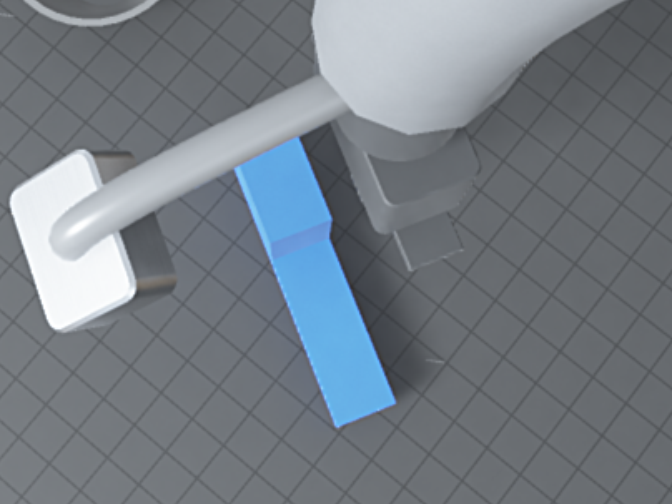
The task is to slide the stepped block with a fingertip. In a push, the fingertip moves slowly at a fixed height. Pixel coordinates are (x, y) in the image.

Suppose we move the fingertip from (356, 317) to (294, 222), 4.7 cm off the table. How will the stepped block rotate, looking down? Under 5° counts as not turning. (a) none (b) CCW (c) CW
a
